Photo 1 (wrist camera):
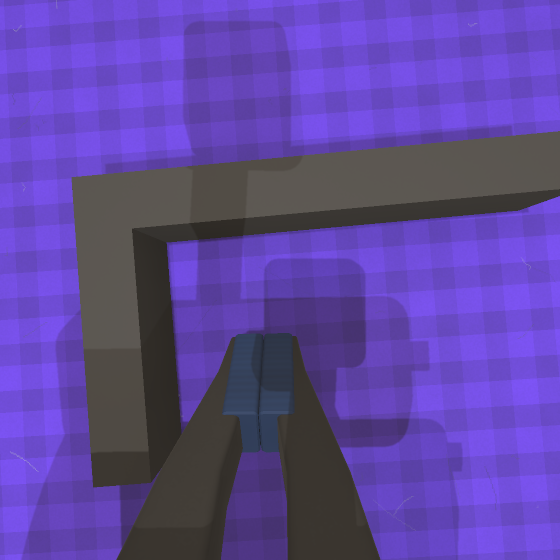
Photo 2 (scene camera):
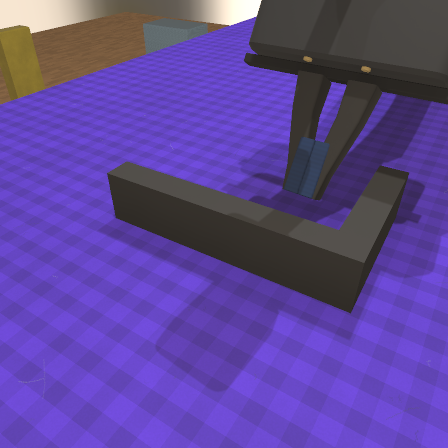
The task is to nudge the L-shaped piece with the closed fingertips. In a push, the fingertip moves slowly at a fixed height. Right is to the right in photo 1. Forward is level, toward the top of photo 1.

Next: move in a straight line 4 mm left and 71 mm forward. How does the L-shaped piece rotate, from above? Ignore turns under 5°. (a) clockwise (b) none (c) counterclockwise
b
